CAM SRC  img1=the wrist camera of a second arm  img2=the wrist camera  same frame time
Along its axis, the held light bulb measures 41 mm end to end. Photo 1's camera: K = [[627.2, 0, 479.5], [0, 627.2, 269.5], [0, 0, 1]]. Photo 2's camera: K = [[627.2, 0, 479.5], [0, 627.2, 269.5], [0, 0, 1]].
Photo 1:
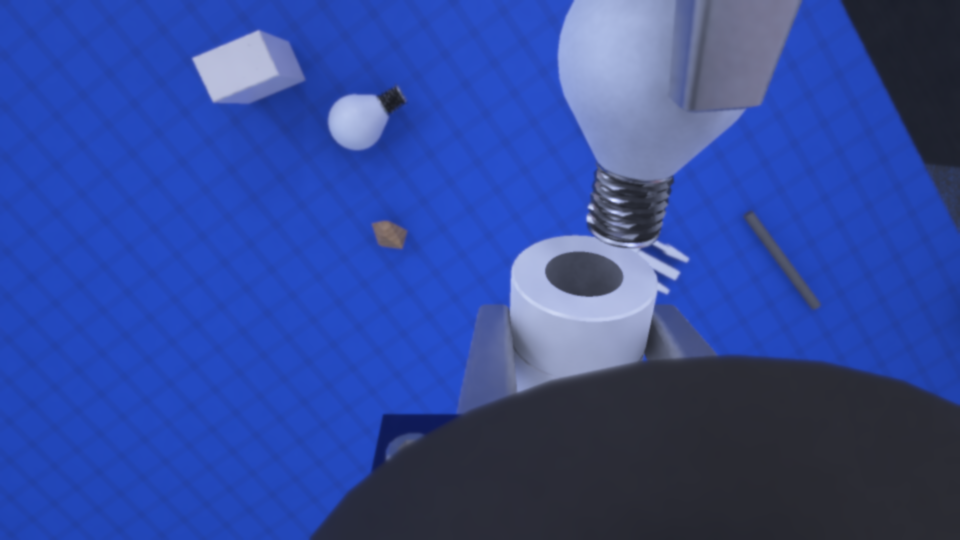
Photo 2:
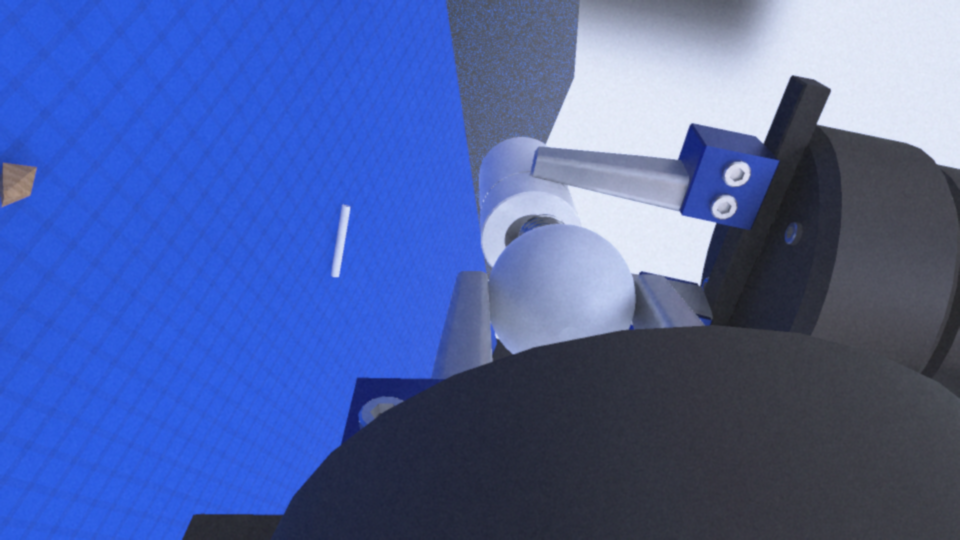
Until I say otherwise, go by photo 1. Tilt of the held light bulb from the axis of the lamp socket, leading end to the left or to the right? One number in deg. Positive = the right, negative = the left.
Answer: -3
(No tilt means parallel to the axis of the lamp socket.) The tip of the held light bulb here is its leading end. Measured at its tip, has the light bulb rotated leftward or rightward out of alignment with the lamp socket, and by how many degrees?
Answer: Leftward, 3°
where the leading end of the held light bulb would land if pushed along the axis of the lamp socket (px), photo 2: [539, 220]
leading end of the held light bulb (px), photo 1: [622, 230]
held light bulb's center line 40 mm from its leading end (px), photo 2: [569, 333]
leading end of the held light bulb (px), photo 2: [543, 237]
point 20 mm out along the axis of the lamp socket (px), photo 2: [539, 281]
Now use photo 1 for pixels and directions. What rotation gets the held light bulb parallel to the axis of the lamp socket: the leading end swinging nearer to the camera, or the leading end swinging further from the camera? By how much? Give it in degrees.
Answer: further, 1 deg
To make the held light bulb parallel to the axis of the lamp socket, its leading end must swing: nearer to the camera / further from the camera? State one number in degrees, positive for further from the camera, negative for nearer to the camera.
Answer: 1
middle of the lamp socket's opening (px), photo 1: [583, 273]
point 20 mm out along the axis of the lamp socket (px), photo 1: [596, 165]
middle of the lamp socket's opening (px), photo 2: [531, 239]
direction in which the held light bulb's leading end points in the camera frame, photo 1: [-0.05, 0.82, 0.58]
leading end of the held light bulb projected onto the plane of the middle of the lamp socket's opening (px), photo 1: [615, 275]
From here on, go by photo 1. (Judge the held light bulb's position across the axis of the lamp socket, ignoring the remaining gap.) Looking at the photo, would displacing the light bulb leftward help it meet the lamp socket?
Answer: Yes
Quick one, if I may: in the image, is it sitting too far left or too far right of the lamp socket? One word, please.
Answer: right
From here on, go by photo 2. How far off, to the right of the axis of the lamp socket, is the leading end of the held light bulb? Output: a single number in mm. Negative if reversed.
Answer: 2.7
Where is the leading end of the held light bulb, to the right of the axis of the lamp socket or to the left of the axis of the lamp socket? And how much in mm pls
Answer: right, 2.7 mm
